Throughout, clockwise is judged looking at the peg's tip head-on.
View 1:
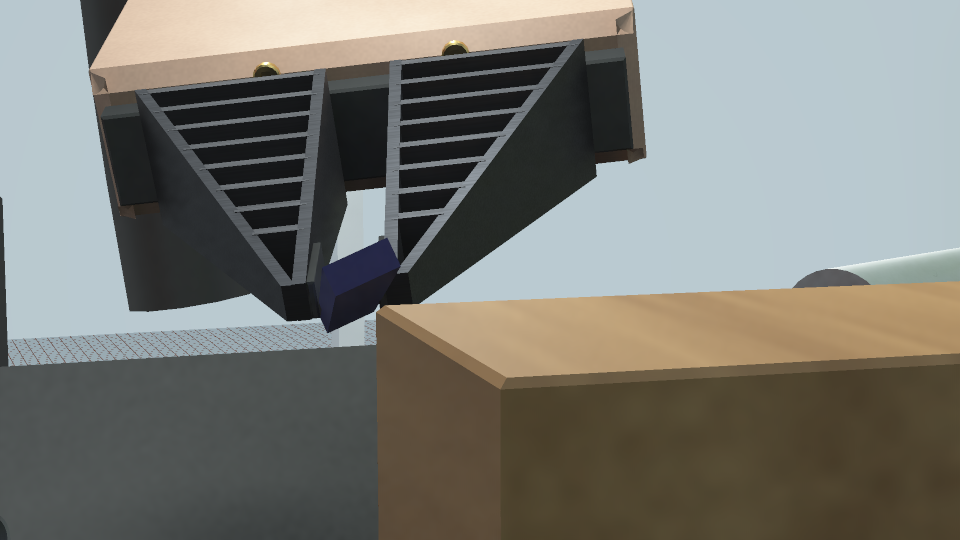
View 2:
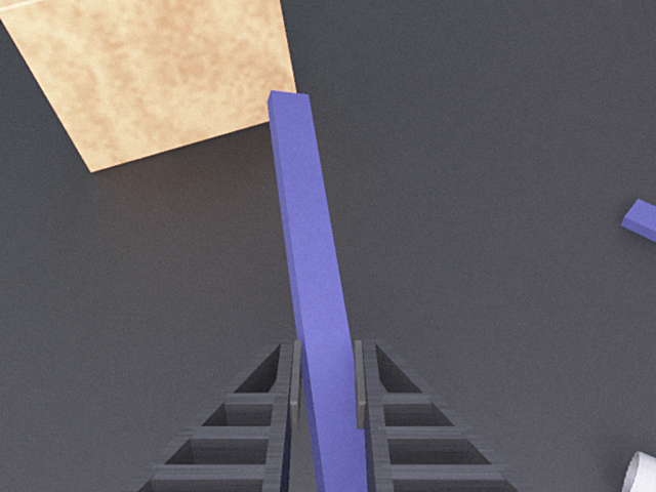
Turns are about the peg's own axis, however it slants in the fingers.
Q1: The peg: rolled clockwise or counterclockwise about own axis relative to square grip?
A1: Counterclockwise
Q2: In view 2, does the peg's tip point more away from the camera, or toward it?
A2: Away
